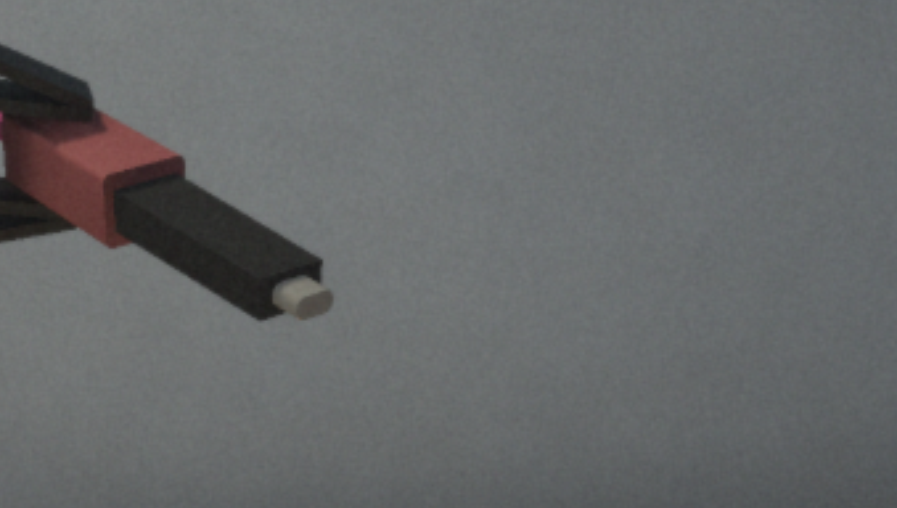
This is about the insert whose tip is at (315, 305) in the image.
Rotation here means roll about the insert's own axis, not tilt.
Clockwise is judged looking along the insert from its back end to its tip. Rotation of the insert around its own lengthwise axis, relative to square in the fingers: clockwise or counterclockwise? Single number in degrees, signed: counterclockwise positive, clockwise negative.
-12.6
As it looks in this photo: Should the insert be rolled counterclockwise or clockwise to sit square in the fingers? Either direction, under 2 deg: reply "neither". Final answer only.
clockwise
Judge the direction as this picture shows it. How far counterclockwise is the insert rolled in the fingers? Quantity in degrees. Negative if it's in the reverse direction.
12.6
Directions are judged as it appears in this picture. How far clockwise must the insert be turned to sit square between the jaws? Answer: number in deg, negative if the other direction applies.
12.6
